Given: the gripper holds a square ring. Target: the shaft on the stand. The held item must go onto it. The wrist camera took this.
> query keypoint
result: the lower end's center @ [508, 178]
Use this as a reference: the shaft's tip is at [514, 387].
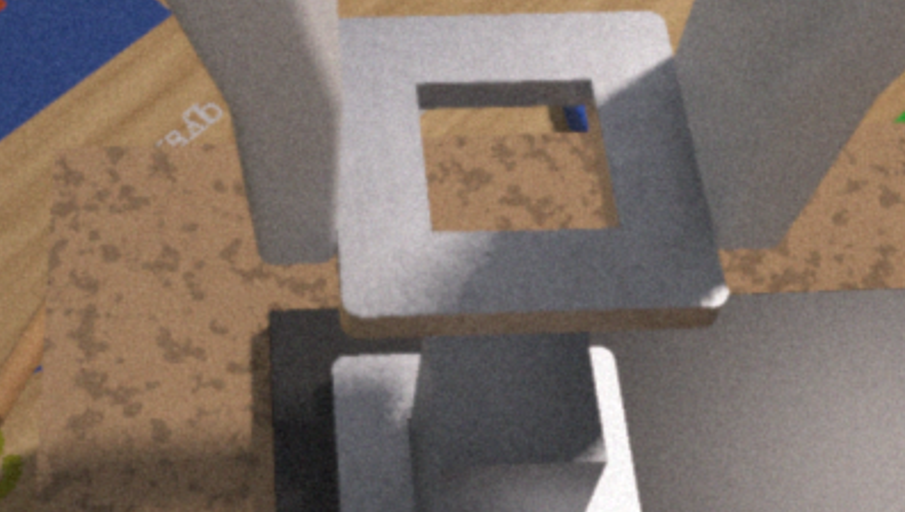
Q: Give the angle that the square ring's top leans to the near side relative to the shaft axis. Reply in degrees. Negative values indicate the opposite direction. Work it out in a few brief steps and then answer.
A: If it were straight, the square ring would be seen about 34° from end-on
It's seen about 36° from end-on
Its top leans 36 - 34 = 2° to the far side, so its lower end points to the near side
Answer: -2
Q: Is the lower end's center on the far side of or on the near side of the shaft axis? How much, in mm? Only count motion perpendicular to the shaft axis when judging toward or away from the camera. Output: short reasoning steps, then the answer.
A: Lower end at [508, 178], shaft at [514, 387]
Gap along the axis ≈ 18.4 mm
Pushed straight on, it lands at [487, 275]
Its miss has a component of 101.0 px to the far side
Scale that way ≈ 8.68 px/mm
Offset = 101.0 / 8.68 = 11.6 mm
Answer: 11.6 mm to the far side
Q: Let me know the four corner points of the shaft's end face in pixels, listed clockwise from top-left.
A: [426, 317], [584, 311], [608, 461], [440, 467]
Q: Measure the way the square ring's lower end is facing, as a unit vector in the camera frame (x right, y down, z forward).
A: [-0.02, 0.58, 0.82]
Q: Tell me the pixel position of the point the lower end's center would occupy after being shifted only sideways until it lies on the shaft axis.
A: [540, 297]
